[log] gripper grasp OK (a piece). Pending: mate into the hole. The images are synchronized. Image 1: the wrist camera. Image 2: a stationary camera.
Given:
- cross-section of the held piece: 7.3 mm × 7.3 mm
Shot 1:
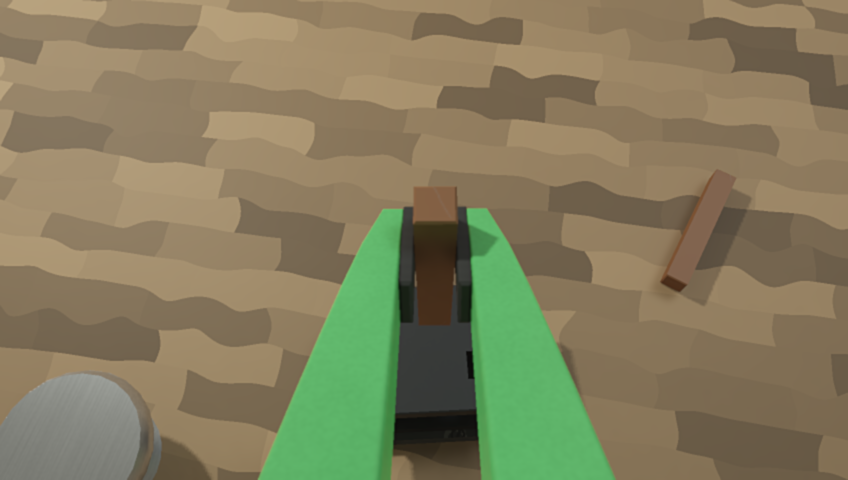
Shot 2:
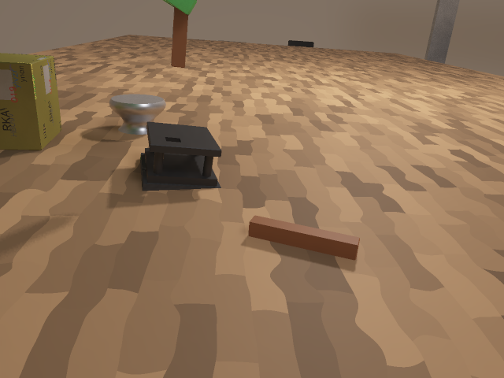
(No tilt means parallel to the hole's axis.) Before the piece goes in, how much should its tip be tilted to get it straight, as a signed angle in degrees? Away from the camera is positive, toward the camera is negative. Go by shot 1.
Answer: -2°
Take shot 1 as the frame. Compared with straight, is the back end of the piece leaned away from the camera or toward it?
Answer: Toward the camera
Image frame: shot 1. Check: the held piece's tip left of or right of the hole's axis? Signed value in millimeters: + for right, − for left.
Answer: -13.1
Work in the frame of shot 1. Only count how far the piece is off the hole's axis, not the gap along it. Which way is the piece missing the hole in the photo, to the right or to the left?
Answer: It's missing it to the left.
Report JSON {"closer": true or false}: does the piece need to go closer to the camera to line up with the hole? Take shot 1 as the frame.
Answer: {"closer": false}
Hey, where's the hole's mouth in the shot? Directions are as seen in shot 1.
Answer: [481, 364]
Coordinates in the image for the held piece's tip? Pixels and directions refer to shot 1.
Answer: [434, 311]
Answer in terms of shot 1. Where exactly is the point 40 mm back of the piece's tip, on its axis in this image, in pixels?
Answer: [435, 226]
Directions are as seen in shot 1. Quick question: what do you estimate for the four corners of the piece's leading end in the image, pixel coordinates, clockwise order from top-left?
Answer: [420, 298], [448, 298], [448, 324], [420, 324]
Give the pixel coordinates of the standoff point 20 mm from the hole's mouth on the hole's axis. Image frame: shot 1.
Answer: [486, 338]
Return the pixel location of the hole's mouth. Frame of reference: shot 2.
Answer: [173, 139]
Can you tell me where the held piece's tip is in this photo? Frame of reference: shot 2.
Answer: [177, 66]
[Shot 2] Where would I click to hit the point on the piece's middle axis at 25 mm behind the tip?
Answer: [180, 18]
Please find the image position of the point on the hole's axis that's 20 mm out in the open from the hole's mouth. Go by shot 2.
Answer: [176, 104]
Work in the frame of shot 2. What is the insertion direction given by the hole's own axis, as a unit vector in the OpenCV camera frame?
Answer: [-0.16, 0.92, 0.35]
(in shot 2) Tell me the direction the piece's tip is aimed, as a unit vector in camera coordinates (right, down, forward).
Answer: [-0.13, 0.92, 0.37]
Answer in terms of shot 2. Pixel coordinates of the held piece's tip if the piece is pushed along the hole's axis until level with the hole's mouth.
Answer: [171, 133]
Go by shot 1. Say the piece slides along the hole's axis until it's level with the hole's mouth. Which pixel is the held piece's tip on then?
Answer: [434, 365]
